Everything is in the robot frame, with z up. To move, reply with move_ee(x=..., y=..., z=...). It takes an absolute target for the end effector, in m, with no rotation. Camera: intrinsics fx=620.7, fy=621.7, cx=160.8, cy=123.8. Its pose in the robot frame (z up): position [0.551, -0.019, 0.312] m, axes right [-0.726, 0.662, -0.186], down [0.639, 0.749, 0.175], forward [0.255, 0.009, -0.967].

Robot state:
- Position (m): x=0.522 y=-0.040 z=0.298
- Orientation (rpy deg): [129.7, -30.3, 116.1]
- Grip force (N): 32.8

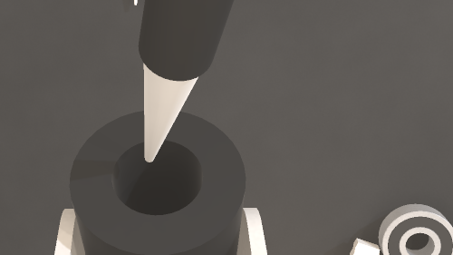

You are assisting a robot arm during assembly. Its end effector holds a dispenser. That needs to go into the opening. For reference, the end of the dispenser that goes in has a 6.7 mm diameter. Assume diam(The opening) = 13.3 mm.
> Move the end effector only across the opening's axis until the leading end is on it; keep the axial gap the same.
move_ee(x=0.522, y=-0.038, z=0.299)
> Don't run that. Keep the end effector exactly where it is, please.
move_ee(x=0.522, y=-0.040, z=0.298)
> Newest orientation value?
[129.7, -30.3, 116.1]
